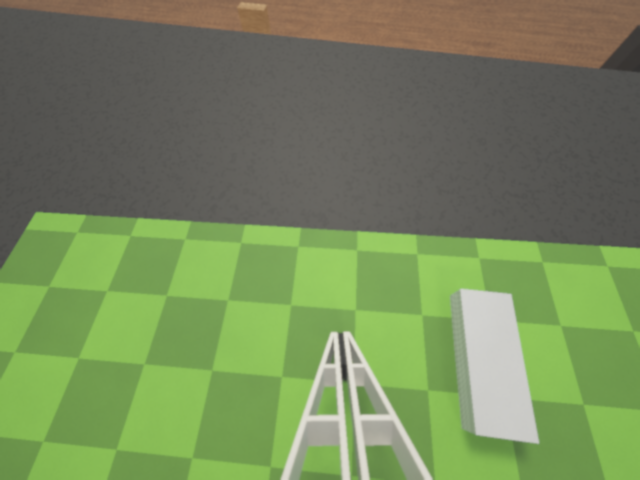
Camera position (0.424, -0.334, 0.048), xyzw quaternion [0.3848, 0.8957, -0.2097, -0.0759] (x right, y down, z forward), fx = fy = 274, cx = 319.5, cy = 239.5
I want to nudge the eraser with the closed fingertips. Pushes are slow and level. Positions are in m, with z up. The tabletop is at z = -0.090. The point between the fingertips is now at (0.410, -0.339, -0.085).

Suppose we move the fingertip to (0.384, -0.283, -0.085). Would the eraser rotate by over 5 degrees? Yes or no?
Yes

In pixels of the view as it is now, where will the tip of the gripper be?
(480, 389)

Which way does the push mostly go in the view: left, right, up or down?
right

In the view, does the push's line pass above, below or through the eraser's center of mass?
Below it
